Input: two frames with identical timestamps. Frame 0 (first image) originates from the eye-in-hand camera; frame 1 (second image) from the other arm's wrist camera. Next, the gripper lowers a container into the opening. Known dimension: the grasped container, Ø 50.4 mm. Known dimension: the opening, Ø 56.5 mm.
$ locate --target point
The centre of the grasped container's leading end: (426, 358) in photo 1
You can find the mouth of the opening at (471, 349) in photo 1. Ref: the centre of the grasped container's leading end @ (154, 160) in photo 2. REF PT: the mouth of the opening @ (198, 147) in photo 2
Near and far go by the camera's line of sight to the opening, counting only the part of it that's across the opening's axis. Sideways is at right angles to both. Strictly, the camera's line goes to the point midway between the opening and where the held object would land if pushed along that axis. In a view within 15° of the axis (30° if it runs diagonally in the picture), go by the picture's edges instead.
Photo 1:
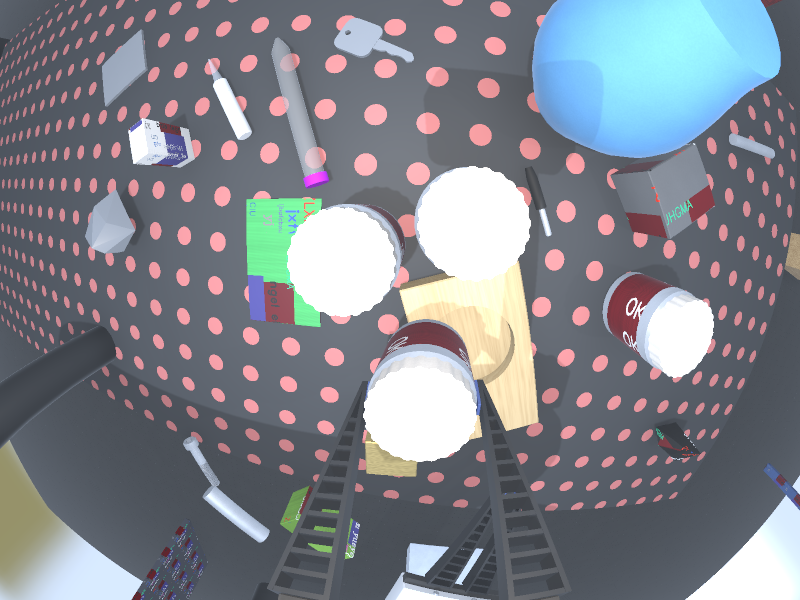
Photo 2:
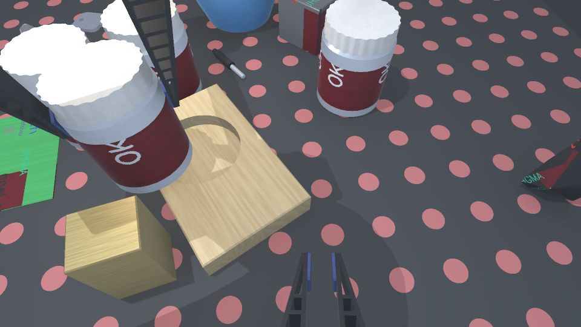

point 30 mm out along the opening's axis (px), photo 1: (478, 372)
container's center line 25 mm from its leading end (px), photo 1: (424, 374)
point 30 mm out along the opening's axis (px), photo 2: (185, 117)
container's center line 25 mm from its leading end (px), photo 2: (135, 134)
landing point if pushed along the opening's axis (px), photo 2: (156, 164)
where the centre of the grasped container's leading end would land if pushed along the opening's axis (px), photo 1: (426, 355)
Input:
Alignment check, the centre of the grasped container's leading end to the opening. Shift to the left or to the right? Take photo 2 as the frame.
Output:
right
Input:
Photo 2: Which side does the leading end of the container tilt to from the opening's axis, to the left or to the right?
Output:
right
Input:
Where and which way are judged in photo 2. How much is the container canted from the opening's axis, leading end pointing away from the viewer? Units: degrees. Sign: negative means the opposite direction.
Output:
-5.1
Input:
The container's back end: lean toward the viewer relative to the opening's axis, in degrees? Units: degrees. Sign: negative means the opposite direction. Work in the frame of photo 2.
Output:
-5.1
